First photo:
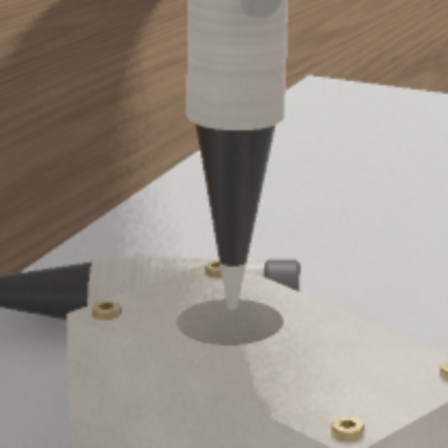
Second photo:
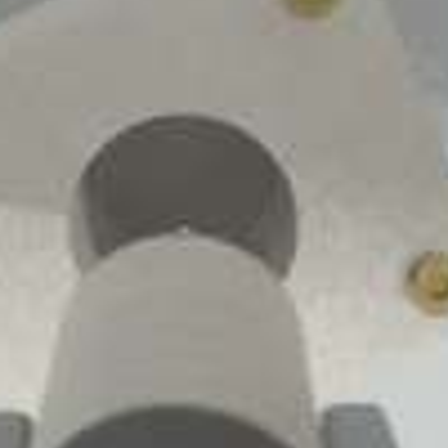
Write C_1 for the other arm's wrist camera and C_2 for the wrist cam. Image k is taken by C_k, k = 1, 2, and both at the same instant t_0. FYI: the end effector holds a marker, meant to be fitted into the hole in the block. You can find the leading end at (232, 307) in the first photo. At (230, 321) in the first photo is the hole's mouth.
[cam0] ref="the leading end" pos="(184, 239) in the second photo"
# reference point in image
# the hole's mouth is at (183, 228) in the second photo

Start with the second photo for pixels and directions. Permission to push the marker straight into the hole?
Yes. It's lined up and straight, so slide it straight in.
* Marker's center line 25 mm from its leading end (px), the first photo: (234, 191)
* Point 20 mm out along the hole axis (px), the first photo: (232, 229)
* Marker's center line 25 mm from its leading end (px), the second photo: (182, 305)
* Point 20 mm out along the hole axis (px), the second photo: (182, 279)
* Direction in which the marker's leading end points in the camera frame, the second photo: [-0.01, -0.30, 0.95]
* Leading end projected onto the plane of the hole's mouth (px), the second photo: (184, 232)
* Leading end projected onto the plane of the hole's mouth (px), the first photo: (231, 320)
